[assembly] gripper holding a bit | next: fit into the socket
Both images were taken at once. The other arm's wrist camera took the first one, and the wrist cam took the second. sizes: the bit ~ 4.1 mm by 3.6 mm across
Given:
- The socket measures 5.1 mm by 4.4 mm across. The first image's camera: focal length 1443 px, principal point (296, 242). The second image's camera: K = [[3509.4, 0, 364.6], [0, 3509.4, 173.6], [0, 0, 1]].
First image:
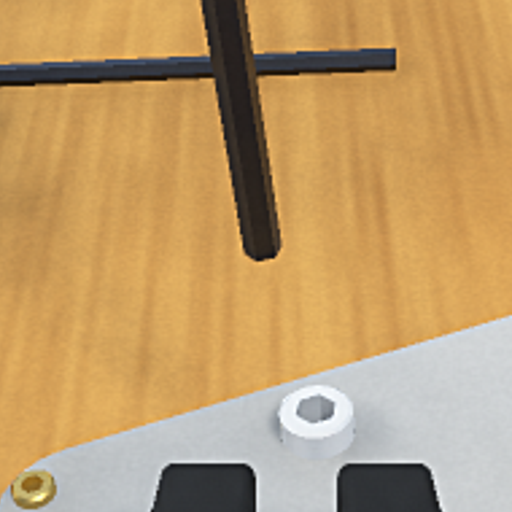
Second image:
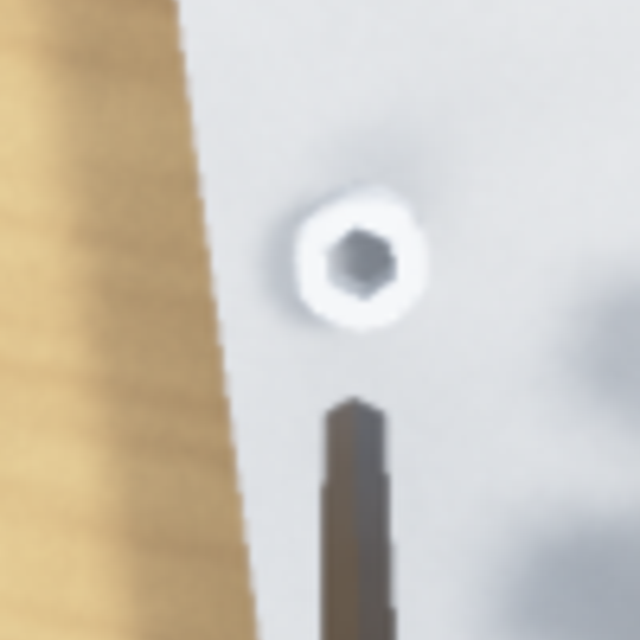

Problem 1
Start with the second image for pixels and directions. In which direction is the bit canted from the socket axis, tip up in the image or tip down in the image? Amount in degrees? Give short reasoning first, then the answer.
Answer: Tip at (354, 429)
30 mm back along its center line: (357, 622)
If it were straight, that would be at (352, 602)
The difference has a component of 20.6 px down in the image
At about 19.79 px/mm, that's 20.6 / 19.79 = 1.0 mm
Its back end leans asin(1.0 / 30) = 2° that way, so its tip points up in the image
=> Up, 2°
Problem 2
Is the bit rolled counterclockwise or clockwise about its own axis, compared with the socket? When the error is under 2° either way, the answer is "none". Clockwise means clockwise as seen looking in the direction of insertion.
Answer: Clockwise
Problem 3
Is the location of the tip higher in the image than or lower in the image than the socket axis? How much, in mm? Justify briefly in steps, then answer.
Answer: Tip at (354, 429), socket at (360, 263)
Gap along the axis ≈ 23.9 mm
Pushed straight in, it lands at (355, 324)
Its miss has a component of 60.1 px down in the image
Scale that way ≈ 15.42 px/mm
Offset = 60.1 / 15.42 = 3.9 mm
=> Lower, 3.9 mm
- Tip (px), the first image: (263, 251)
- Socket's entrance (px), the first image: (315, 408)
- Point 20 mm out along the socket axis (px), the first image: (302, 274)
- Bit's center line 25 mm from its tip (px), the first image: (230, 47)
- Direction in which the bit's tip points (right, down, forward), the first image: [0.11, 0.78, 0.62]
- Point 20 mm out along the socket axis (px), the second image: (360, 344)
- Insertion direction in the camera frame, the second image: [0.00, -0.21, 0.98]
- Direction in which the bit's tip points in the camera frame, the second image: [-0.01, -0.24, 0.97]
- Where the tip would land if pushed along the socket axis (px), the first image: (282, 413)
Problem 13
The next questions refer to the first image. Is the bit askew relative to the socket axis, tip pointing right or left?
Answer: Right
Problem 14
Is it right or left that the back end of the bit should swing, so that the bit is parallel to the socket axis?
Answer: Right
